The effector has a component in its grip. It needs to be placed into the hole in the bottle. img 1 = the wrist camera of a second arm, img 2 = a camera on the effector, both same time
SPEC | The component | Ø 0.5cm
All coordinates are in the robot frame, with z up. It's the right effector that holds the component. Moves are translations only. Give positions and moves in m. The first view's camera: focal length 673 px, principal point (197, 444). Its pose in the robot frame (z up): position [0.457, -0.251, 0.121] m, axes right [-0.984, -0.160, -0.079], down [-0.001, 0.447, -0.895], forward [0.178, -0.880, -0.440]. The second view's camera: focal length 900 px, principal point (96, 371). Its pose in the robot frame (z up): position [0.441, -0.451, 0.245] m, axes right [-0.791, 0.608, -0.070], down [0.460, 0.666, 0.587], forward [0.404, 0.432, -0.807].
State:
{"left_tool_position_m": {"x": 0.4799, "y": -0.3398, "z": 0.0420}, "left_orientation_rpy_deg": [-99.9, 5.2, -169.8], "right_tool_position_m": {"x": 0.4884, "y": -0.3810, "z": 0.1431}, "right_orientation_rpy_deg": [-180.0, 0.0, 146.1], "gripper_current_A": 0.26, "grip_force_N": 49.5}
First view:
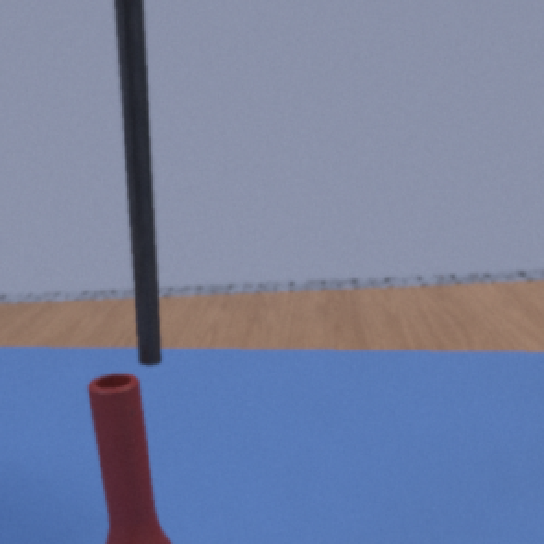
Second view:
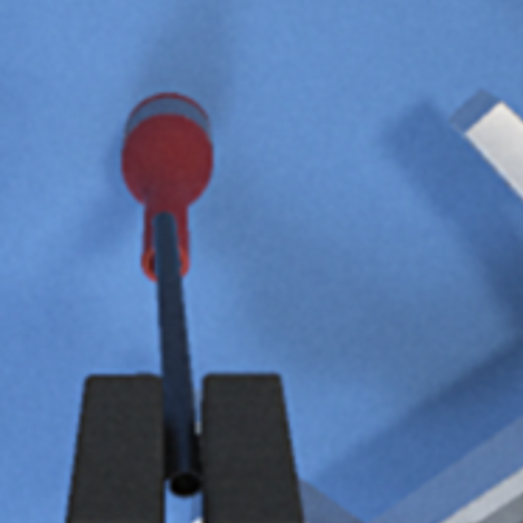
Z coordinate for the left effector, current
0.0420 m
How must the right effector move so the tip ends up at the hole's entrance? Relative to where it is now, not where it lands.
{"x": 0.0059, "y": 0.0087, "z": -0.0010}
